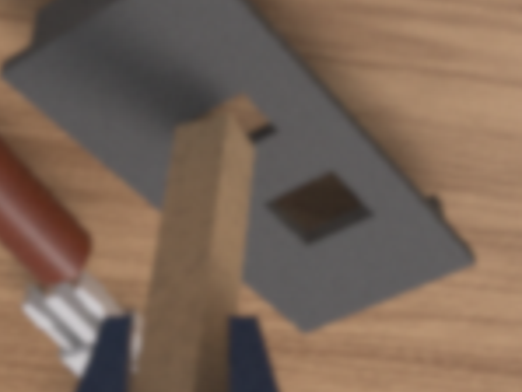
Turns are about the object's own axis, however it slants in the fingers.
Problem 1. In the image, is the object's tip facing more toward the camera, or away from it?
Away
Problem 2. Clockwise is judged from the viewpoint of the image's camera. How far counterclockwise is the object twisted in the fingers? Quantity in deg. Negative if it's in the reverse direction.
+27
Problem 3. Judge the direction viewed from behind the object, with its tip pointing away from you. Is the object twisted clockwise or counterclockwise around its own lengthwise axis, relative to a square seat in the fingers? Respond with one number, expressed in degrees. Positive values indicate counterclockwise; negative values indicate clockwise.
+27
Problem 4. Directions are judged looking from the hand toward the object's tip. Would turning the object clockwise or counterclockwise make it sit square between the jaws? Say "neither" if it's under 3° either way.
Clockwise
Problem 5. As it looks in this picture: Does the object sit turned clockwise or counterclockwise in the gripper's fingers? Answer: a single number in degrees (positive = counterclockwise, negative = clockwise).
+27
